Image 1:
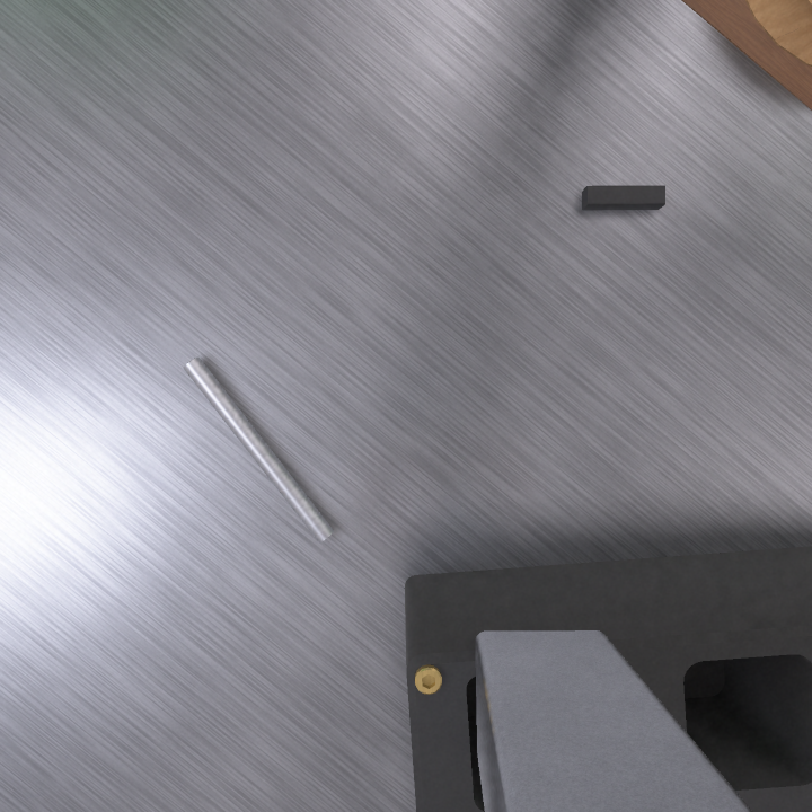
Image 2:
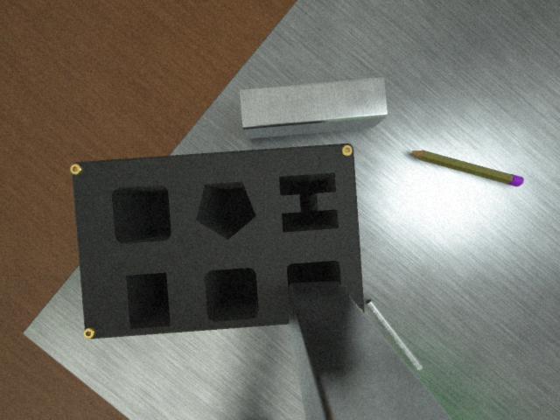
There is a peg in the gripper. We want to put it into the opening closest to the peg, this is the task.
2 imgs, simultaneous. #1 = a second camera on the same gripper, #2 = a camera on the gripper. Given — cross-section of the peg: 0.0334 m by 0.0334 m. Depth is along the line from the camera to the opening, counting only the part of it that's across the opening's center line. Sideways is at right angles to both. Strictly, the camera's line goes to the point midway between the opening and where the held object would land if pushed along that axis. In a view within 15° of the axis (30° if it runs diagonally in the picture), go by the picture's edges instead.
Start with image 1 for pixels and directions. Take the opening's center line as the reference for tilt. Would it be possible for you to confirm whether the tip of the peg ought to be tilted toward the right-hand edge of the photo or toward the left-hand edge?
It ought to be tilted toward the left-hand edge.
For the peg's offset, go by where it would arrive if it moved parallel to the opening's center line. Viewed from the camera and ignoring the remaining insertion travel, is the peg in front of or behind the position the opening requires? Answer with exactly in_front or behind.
in_front
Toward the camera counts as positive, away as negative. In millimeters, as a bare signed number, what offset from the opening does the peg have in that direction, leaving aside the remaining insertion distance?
10
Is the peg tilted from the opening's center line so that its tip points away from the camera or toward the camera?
Away
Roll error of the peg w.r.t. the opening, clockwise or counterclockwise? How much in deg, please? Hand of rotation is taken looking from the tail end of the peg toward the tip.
Clockwise, 3°
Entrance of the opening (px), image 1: (538, 739)
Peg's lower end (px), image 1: (542, 697)
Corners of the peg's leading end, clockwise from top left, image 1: (474, 630), (607, 630), (611, 765), (477, 764)
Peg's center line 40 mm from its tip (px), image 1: (576, 782)
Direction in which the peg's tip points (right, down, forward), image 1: [0.05, 0.04, 1.00]
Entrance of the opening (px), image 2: (314, 288)
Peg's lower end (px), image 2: (314, 307)
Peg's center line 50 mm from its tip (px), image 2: (335, 355)
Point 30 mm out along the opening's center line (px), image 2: (322, 306)
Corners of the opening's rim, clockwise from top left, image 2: (286, 264), (339, 260), (343, 313), (290, 316)
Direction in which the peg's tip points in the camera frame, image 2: [-0.06, -0.06, 1.00]
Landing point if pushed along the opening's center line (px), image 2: (313, 306)
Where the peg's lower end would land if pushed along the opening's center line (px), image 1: (541, 694)
